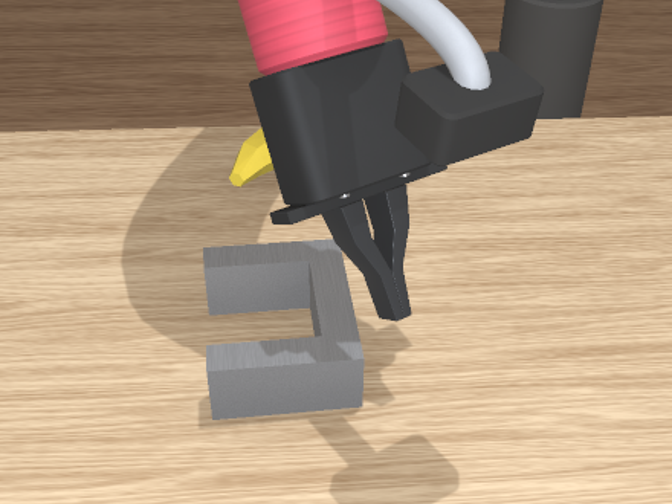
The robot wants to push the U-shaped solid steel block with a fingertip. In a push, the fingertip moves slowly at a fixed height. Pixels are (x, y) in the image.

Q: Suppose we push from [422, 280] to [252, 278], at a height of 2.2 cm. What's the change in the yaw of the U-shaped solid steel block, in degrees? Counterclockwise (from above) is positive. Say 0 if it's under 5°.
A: 41
